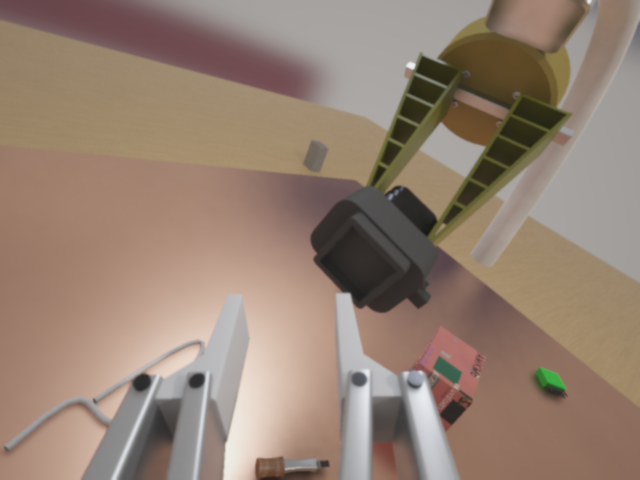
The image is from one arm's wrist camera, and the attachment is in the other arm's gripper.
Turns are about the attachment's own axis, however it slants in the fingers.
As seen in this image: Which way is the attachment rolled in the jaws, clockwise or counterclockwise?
clockwise
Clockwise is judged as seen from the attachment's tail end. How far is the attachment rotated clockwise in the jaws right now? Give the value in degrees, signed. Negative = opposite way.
-17.0
